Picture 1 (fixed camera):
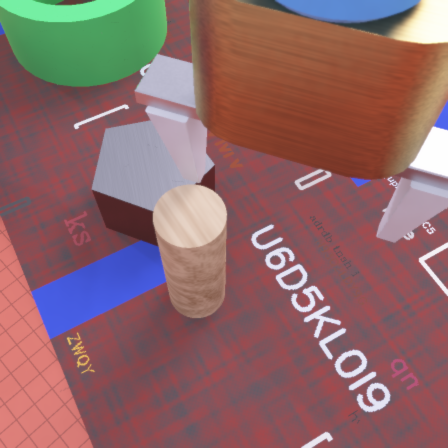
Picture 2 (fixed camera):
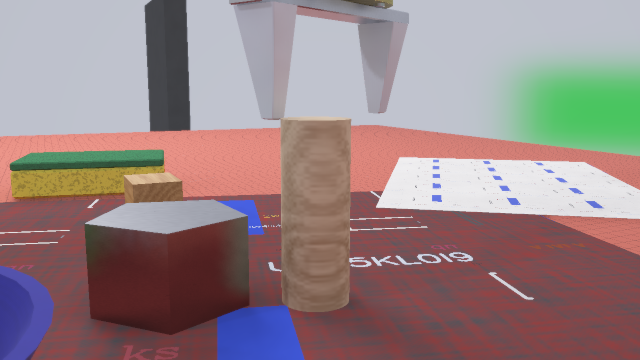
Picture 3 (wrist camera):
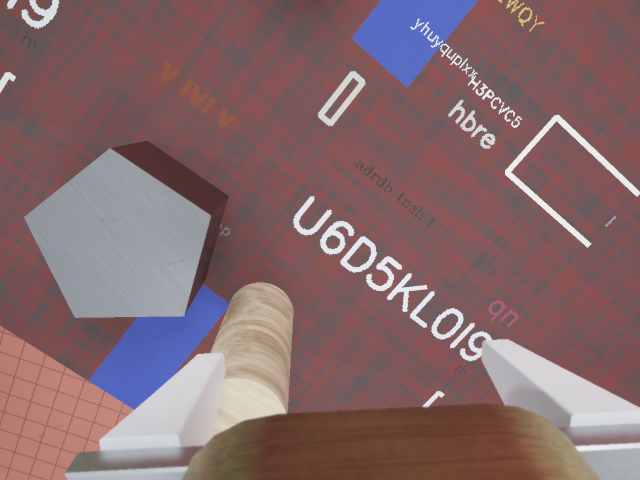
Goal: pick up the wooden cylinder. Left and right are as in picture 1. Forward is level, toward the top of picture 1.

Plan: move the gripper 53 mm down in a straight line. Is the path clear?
No.
